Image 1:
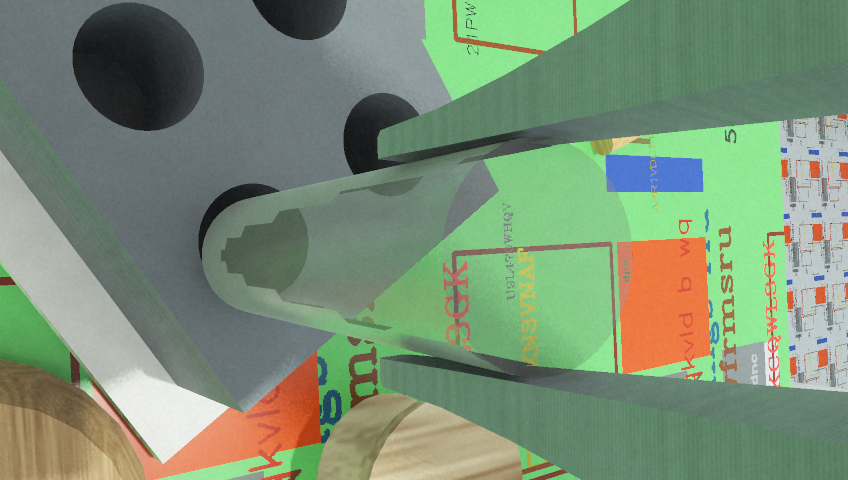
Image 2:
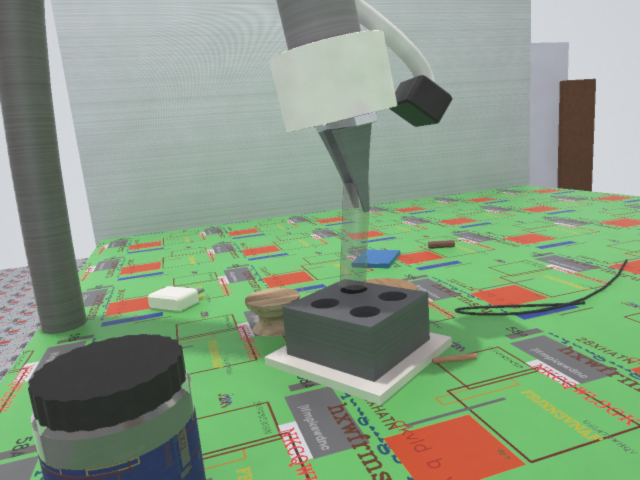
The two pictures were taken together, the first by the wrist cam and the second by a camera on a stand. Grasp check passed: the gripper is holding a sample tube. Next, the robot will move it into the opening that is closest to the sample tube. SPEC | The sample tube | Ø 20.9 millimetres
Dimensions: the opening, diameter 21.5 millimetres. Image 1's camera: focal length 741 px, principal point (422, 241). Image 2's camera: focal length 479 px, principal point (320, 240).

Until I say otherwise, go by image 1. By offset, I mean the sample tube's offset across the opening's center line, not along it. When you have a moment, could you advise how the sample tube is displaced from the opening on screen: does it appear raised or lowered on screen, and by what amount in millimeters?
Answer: Lowered, 2.5 mm
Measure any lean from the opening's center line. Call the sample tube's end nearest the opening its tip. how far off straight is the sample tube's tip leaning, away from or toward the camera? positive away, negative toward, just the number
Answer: +7°
